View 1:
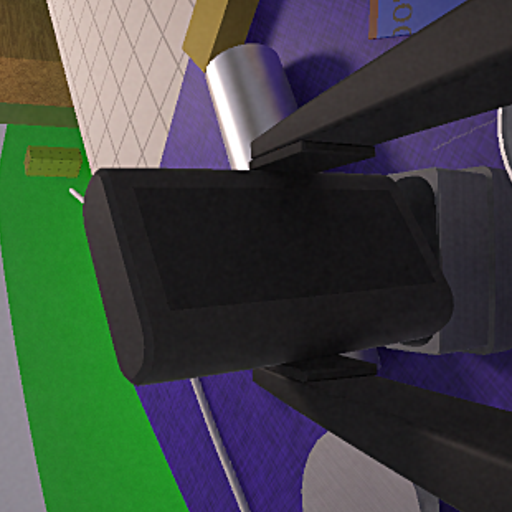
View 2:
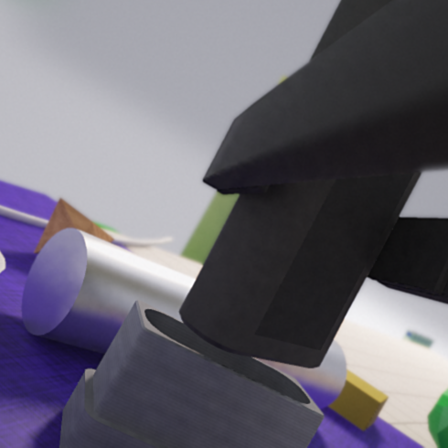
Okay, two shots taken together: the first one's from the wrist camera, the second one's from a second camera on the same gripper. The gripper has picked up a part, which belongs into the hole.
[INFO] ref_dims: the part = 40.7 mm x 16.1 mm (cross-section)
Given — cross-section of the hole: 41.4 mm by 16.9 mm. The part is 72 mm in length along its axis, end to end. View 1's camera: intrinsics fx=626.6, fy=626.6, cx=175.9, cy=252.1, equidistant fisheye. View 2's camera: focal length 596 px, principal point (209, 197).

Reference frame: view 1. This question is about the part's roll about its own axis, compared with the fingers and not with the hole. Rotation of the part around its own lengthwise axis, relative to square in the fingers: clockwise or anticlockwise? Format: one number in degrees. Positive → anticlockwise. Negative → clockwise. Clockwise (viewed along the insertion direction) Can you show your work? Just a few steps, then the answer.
Across its tip, its midline runs from (372, 188) to (440, 325)
Square in the fingers, that would run from (401, 171) to (408, 335)
So it's rolled about 32° anticlockwise
So: 32
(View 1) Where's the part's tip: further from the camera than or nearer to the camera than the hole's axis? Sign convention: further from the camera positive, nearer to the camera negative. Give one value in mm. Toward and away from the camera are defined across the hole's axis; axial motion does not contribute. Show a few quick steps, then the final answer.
View 1: tip at (406, 253), hole at (411, 261)
View 2: tip at (251, 344), hole at (228, 355)
Let g be the gap along the axis, d the offset away from view 1's camera, and s the offset downward in view 1
s ≈ -1.9 mm
In view 1 it looks 1.2 mm out along the axis: 0.68 g + 0.73 d + 0.01 s = 1.2
In view 2 it looks 4.6 mm out along the axis: 0.97 g + 0.21 d - 0.08 s = 4.6
Solving: g = 5.3 mm, d = -3.3 mm
So: -3.3
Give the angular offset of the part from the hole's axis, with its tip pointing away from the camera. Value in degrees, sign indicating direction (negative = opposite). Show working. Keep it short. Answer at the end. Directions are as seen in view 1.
If it were straight, the part would be seen about 43° from end-on
It's seen about 43° from end-on
Its back end leans 43 - 43 = 0°
So: 0
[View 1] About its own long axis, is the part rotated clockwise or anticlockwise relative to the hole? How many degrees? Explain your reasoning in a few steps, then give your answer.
Across its tip, its midline runs from (372, 188) to (440, 325)
Matched to the hole, that would run from (401, 171) to (408, 335)
So it's rolled about 32° anticlockwise
So: anticlockwise, 32 degrees
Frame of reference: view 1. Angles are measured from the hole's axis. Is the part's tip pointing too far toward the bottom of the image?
No
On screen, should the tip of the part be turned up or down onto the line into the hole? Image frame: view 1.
down
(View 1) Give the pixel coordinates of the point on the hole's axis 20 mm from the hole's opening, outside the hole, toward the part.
(350, 262)
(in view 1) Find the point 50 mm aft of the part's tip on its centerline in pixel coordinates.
(222, 265)
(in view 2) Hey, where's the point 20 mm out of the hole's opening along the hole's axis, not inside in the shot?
(274, 275)
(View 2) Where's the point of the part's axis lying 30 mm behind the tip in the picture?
(317, 218)
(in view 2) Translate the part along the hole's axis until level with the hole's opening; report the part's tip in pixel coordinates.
(239, 365)
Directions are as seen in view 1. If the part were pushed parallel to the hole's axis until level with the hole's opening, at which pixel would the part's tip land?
(420, 253)
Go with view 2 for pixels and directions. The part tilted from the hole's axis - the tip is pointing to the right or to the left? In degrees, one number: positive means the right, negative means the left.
2
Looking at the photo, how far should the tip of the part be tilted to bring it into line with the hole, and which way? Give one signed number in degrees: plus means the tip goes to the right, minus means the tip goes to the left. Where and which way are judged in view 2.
-2°
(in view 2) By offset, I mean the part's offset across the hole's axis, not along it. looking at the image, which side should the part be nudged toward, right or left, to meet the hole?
left
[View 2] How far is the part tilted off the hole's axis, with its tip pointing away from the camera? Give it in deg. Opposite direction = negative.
1
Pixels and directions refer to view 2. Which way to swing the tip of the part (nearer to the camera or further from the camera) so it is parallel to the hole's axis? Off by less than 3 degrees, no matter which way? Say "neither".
neither
